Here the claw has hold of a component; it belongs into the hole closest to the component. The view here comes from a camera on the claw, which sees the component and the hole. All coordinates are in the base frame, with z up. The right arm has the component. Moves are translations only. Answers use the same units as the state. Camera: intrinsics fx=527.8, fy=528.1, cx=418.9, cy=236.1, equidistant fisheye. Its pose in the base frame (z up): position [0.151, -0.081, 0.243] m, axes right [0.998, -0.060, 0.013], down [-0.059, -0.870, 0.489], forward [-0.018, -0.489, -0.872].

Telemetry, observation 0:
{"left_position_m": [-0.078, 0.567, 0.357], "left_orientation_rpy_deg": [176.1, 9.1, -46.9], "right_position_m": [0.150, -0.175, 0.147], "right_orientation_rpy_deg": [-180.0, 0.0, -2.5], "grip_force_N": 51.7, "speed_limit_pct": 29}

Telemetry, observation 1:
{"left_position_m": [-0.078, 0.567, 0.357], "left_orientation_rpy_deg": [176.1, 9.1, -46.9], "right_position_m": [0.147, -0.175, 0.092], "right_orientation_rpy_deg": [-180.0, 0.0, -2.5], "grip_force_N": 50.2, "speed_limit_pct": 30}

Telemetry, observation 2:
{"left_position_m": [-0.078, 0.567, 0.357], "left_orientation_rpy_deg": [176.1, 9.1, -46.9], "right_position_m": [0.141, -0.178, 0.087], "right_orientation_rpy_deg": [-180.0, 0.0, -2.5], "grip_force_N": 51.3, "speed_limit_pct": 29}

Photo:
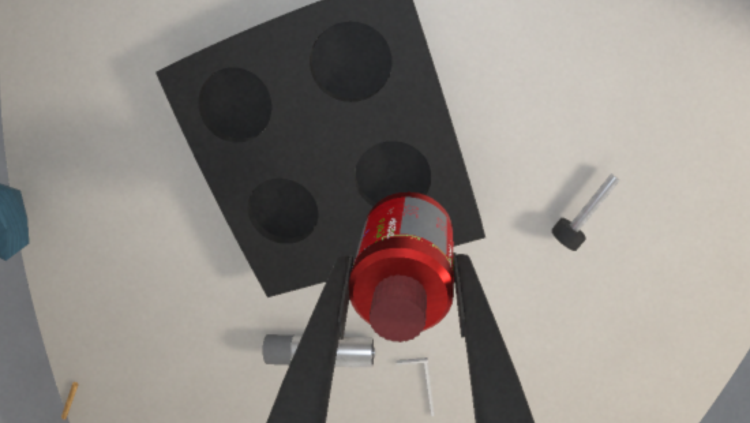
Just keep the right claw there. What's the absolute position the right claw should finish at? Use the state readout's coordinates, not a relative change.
[0.141, -0.178, 0.087]
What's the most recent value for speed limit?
29%
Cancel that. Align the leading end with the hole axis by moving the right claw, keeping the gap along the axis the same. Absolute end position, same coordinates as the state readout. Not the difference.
[0.134, -0.173, 0.087]
